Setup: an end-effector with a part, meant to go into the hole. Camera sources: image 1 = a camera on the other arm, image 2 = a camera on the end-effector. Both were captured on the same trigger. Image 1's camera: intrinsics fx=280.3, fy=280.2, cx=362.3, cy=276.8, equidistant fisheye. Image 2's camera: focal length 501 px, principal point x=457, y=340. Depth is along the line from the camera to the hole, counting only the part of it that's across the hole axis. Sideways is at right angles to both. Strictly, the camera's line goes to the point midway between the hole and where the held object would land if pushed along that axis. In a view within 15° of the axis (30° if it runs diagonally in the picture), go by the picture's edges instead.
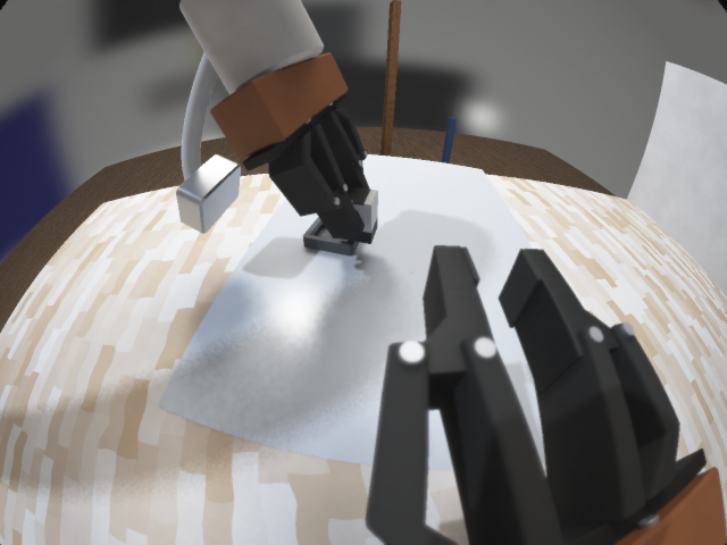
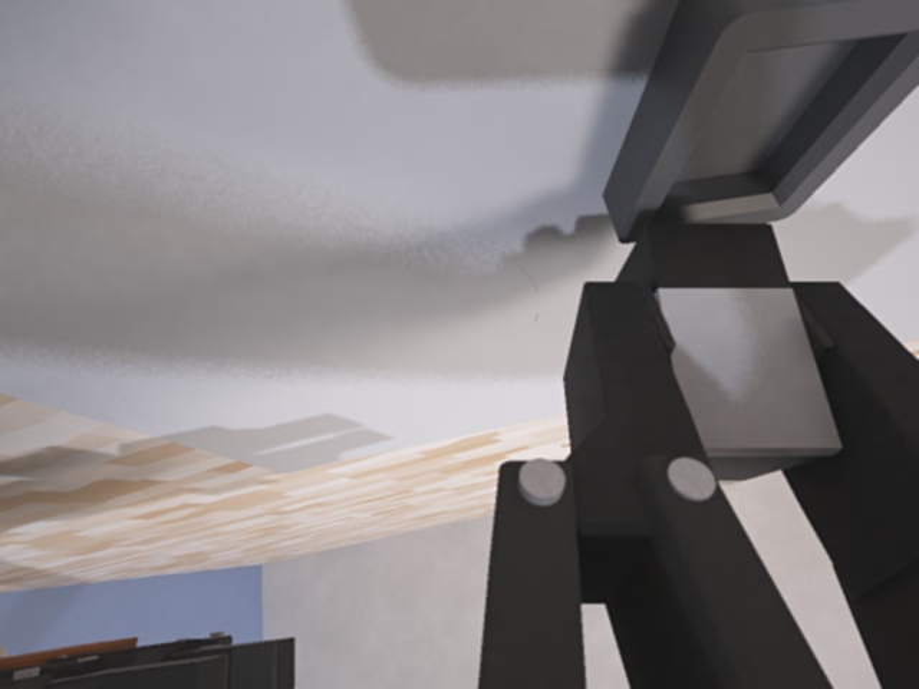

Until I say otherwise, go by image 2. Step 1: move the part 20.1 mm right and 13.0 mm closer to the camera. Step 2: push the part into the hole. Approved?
Not yet. Swing the part's tail end 8° right and 6° farther from the camera, pivoting on its leading end. Then make that move, and push it straight in.
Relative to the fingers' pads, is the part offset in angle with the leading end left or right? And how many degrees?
0°
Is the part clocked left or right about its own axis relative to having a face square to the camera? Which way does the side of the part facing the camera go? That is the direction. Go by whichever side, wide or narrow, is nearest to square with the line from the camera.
right
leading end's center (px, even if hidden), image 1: x=356, y=233
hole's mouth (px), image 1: x=333, y=230
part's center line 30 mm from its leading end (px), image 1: x=355, y=202
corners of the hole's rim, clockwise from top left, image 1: x=322, y=221, x=354, y=226, x=346, y=240, x=312, y=233
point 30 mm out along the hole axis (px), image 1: x=333, y=198
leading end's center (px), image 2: x=672, y=268
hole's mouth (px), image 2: x=767, y=146
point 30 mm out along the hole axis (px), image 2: x=865, y=320
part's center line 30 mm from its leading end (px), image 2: x=705, y=426
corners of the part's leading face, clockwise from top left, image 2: x=648, y=223, x=763, y=223, x=691, y=303, x=603, y=303
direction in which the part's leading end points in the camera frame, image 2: [0.00, -0.91, 0.41]
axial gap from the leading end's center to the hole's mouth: 6.4 mm
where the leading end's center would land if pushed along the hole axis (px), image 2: x=661, y=240
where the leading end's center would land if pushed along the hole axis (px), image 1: x=356, y=239
